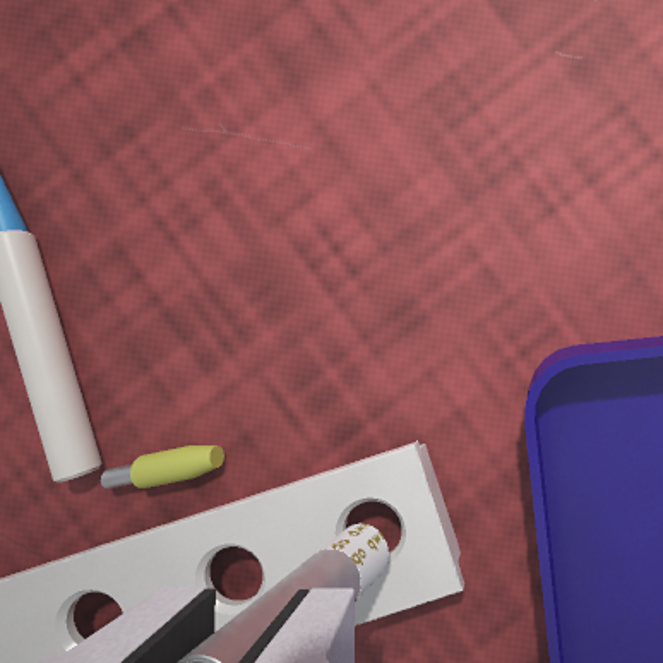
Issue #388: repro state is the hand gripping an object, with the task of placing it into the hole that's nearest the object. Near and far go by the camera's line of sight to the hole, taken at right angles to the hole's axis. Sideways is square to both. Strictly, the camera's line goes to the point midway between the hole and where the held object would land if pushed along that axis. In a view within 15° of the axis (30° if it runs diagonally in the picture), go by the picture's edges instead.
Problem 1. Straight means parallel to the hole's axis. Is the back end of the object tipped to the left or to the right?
left
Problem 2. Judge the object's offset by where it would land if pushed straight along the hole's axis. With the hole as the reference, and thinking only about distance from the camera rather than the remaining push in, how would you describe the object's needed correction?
Closer to the camera
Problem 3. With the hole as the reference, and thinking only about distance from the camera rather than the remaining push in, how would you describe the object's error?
Further from the camera than the target
